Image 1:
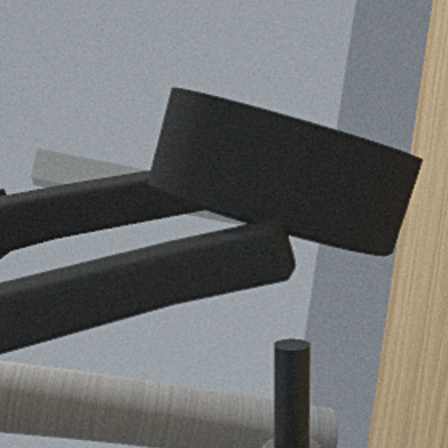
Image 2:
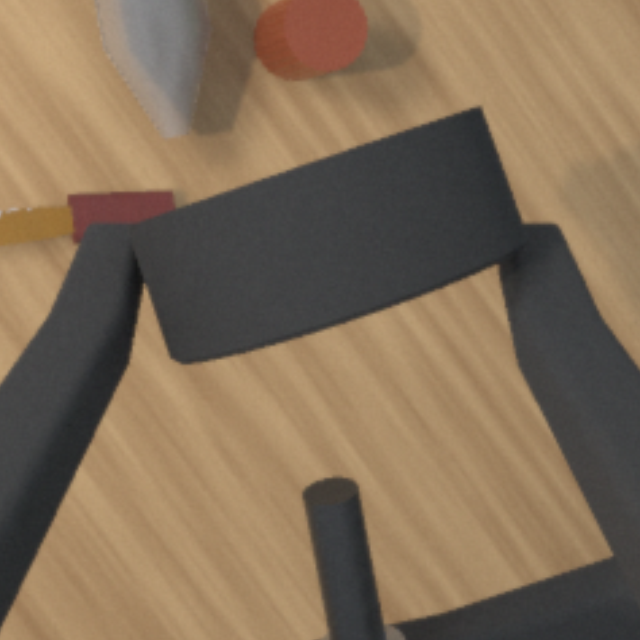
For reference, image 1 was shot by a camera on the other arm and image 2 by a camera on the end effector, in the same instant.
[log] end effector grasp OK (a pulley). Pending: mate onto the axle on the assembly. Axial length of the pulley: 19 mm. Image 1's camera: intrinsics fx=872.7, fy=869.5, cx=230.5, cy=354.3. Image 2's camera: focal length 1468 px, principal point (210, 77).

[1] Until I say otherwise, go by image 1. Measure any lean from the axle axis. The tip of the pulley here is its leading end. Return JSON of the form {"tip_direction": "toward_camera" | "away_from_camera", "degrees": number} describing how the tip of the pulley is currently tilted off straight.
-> {"tip_direction": "toward_camera", "degrees": 6}

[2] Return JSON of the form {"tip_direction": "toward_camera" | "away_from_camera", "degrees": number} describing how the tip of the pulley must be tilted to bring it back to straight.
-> {"tip_direction": "away_from_camera", "degrees": 6}

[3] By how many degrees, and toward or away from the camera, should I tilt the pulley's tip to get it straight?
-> 6 degrees, away from the camera.

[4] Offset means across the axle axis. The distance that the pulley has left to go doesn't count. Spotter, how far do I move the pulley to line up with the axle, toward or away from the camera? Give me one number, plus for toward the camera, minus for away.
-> -6.6 mm

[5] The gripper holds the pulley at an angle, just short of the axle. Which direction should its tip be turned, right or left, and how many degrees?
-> Right, 16 degrees

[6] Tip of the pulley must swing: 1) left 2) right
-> 2

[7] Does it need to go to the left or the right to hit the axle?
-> right

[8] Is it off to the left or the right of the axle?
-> left

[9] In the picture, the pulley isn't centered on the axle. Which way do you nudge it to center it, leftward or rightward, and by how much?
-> Rightward, 4.7 mm
